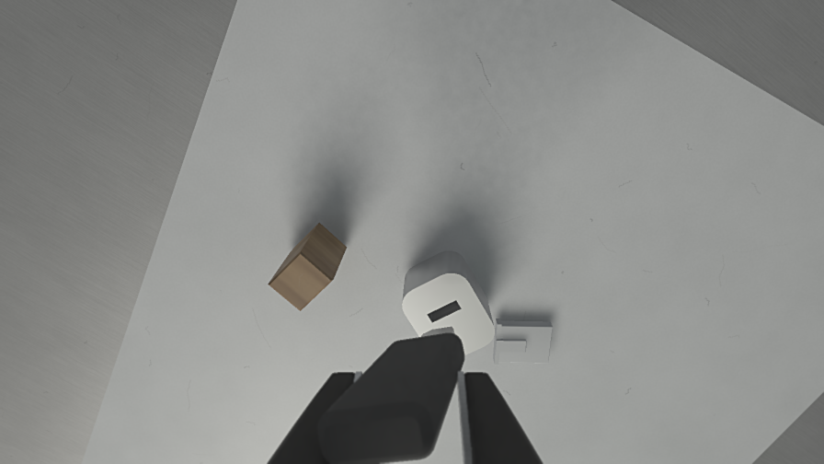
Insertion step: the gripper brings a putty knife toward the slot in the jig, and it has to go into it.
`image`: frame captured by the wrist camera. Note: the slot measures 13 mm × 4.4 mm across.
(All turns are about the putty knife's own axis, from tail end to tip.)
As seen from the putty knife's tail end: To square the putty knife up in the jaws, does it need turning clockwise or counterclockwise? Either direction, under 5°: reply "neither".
clockwise
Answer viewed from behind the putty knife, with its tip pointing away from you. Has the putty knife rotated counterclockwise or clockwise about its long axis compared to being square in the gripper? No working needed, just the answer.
counterclockwise
